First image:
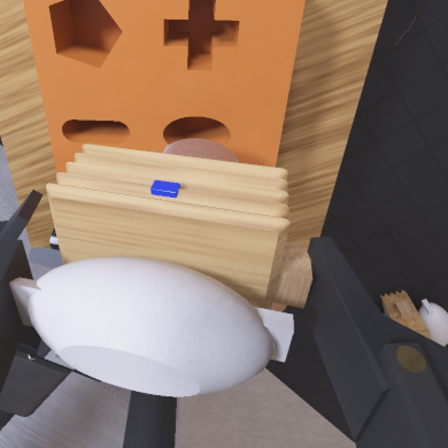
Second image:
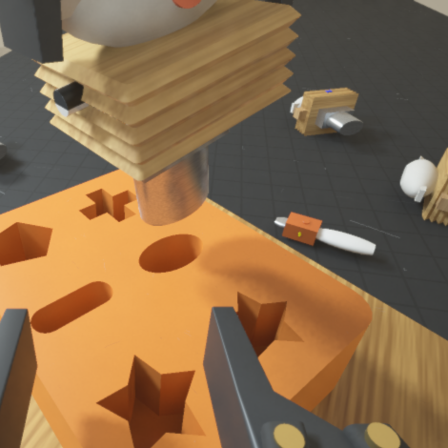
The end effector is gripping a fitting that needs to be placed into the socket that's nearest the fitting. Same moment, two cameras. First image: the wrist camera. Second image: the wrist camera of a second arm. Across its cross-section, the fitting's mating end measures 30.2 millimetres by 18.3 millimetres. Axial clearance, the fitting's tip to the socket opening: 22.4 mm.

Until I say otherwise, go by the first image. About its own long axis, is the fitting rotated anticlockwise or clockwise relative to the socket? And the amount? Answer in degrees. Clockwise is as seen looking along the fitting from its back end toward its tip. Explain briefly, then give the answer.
Across its tip, its midline runs from x=166, y=153 to x=236, y=162
Matched to the socket, that would run from x=166, y=153 to x=236, y=162
So it's rolled about 0°
=> 0°
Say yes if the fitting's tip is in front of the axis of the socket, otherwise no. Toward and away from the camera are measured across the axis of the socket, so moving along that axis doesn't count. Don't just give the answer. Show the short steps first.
The first image: tip at x=200, y=158, socket at x=196, y=135
The second image: tip at x=175, y=203, socket at x=171, y=252
Let g be the gap along the axis, d the offset away from the first image's camera, and s the offset to the right in the first image
s ≈ 1.7 mm
In the first image it looks 8.9 mm out along the axis: 0.46 g + 0.89 d - 0.01 s = 8.9
In the second image it looks 18.3 mm out along the axis: 0.75 g - 0.46 d + 0.47 s = 18.3
Solving: g = 22.4 mm, d = -1.6 mm
=> Yes
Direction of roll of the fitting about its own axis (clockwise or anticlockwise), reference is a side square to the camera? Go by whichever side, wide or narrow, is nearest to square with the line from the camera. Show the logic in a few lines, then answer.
Across its tip, its midline runs from x=166, y=153 to x=236, y=162
Square to the camera, that would run from x=166, y=146 to x=234, y=169
So it's rolled about 14° anticlockwise
=> Anticlockwise
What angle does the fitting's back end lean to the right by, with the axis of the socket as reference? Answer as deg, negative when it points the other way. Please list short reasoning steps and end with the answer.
Tip at x=200, y=158
50 mm back along its center line: x=170, y=245
If it were straight, that would be at x=200, y=248
The difference has a component of 30.0 px to the left
At about 3.53 px/mm, that's 30.0 / 3.53 = 8.5 mm
Its back end leans asin(8.5 / 50) = 10° that way, so its tip points to the right
=> -10
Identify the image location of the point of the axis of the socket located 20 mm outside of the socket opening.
x=196, y=157
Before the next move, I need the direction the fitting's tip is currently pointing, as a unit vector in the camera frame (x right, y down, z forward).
[0.23, -0.52, 0.83]
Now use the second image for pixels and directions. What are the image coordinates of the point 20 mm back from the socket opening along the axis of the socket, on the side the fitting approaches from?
x=174, y=212
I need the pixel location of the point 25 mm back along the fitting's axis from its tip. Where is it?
x=169, y=146
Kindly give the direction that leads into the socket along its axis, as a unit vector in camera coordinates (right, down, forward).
[0.02, 0.79, 0.61]
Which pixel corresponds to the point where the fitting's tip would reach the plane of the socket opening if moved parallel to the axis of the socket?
x=172, y=248
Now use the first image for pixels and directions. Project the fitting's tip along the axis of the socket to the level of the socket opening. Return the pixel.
x=200, y=132
